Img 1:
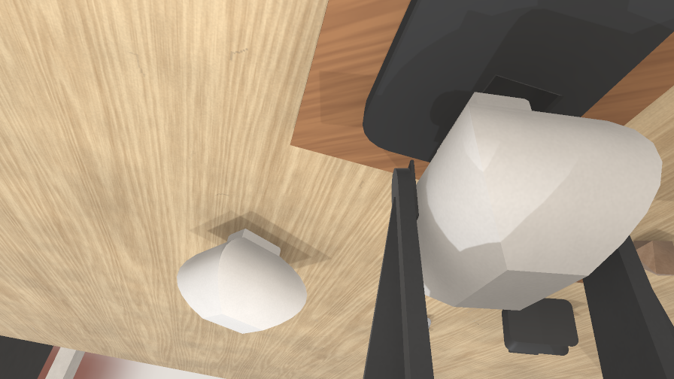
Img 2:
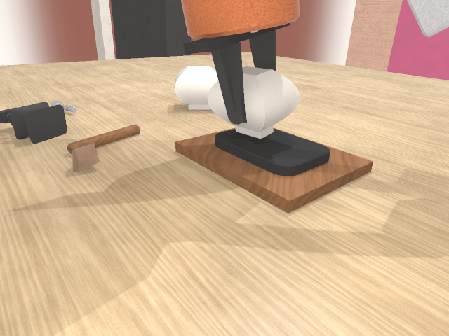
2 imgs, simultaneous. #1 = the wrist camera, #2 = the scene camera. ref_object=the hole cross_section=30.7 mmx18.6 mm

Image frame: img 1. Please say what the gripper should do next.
Tilt the held fitting's tail end 6 deg to the left and 6 deg toward the viewer, pivoting on its leading end. Roll it 4 deg clockwise, as seen from its tail end. Shift the held fitting 5.1 mm to the right and 4.5 mm away from the viewer. Then guide it straight in.
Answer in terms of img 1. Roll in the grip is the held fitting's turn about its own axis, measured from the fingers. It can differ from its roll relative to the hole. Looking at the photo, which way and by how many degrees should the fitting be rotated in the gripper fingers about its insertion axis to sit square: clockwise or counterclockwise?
counterclockwise, 10°
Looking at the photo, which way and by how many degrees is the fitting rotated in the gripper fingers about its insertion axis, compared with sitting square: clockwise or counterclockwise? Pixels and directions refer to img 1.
clockwise, 10°
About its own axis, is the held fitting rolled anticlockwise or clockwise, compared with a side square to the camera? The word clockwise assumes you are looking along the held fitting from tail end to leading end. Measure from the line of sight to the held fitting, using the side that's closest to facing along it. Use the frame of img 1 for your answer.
Clockwise
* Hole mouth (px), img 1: [496, 125]
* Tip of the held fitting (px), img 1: [477, 126]
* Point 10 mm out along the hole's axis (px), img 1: [498, 151]
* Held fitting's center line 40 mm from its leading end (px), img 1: [506, 258]
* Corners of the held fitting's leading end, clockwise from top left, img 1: [474, 91], [524, 98], [479, 155], [437, 150]
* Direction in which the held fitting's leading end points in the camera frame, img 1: [0.00, -0.85, 0.52]
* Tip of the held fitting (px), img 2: [254, 132]
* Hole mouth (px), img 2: [247, 138]
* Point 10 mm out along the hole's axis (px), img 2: [247, 125]
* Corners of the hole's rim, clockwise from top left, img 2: [225, 135], [242, 130], [269, 141], [252, 146]
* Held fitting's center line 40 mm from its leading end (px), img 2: [251, 82]
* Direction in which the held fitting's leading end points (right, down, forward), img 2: [0.09, 0.87, 0.48]
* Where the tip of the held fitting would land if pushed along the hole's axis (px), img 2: [253, 136]
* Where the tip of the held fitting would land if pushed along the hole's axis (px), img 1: [476, 117]
